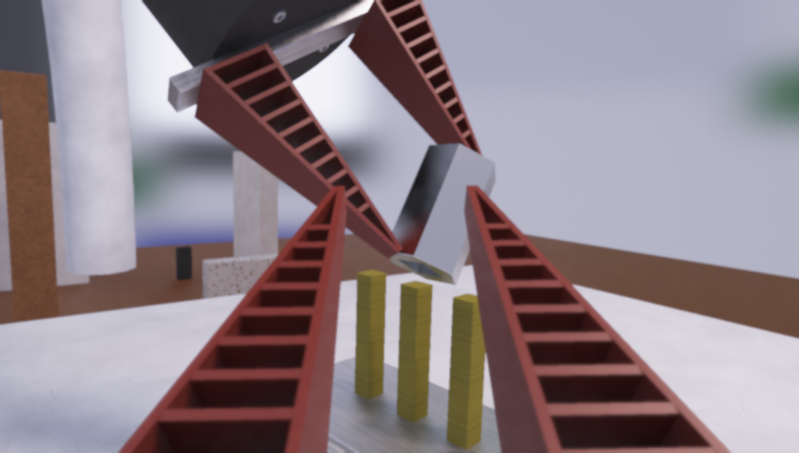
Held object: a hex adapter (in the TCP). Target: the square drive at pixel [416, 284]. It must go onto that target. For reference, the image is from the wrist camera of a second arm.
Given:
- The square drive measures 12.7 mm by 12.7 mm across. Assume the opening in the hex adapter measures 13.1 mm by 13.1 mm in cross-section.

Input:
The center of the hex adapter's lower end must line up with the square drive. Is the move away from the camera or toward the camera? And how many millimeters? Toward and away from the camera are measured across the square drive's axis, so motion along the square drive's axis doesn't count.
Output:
Hard to tell from this view: probably between 74.0 mm away and 84.0 mm away. A closer look or another angle would help.

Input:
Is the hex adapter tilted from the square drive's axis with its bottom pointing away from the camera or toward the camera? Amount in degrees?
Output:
Toward, 24 deg

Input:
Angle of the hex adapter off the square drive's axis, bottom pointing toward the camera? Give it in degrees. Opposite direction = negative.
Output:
24

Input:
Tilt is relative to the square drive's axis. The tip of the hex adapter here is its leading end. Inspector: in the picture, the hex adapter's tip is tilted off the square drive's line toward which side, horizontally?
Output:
Left

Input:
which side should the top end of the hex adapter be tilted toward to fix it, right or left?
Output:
left
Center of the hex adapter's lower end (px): (420, 268)
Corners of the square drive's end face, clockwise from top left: (399, 283), (416, 280), (433, 284), (417, 288)
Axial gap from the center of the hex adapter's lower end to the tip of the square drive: 25.4 mm
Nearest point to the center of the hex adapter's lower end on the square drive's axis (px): (418, 236)
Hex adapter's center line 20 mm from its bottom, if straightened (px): (422, 213)
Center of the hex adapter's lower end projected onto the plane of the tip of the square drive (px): (418, 336)
